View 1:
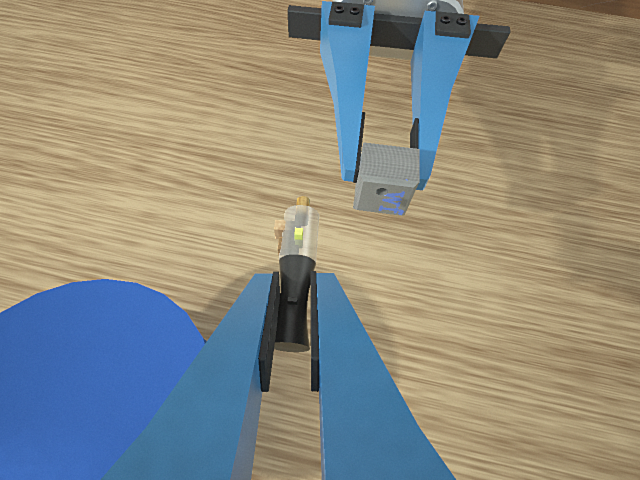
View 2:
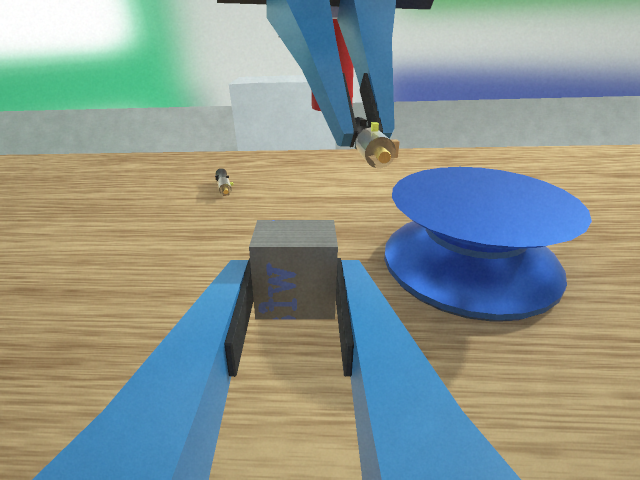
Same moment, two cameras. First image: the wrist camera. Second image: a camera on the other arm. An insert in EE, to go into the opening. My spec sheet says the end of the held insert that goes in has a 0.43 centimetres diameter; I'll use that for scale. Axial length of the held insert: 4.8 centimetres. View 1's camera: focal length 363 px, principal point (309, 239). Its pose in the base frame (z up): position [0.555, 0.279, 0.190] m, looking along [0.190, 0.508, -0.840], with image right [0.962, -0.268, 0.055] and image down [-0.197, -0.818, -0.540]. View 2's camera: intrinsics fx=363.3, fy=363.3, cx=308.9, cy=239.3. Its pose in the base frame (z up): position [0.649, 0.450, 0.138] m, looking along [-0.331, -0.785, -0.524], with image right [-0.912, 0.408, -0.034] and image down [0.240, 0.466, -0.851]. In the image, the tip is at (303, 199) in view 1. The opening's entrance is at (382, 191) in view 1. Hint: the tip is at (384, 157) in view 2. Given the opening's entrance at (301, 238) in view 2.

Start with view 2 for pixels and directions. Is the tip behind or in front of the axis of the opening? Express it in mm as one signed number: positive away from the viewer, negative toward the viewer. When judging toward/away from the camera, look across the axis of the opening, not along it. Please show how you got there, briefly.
View 2: tip at (384, 157), opening at (301, 238)
View 1: tip at (303, 199), opening at (382, 191)
Let g be the gap along the axis, d the offset away from view 2's camera, and s the offset to the right in view 2
s ≈ 32.3 mm
In view 2 it looks 28.6 mm out along the axis: 0.45 g - 0.84 d + 0.28 s = 28.6
In view 1 it looks 3.6 mm out along the axis: 0.8 g + 0.55 d - 0.24 s = 3.6
Solving: g = 22.1 mm, d = -11.5 mm
So: -11.5

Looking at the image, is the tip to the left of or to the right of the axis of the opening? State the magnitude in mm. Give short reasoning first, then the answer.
Tip at (384, 157), opening at (301, 238)
Gap along the axis ≈ 22.1 mm
Pushed straight in, it lands at (399, 177)
Its miss has a component of 109.7 px to the right
Scale that way ≈ 3.4 px/mm
Offset = 109.7 / 3.4 = 32.3 mm
So: 32.3 mm right

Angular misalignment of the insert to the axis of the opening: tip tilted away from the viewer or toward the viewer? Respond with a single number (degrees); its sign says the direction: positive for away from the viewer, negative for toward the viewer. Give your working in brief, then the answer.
Tip at (384, 157)
30 mm back along its center line: (365, 138)
If it were straight, that would be at (371, 138)
The difference has a component of 2.0 px toward the viewer
At about 2.43 px/mm, that's 2.0 / 2.43 = 0.8 mm
Its tail end leans asin(0.8 / 30) = 2° that way, so its tip points away from the viewer
So: 2
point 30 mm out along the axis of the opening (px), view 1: (377, 259)
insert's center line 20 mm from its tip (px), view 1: (298, 254)
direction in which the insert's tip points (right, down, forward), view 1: [0.07, -0.87, 0.49]
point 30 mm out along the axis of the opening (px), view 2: (302, 202)
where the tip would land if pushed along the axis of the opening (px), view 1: (313, 149)
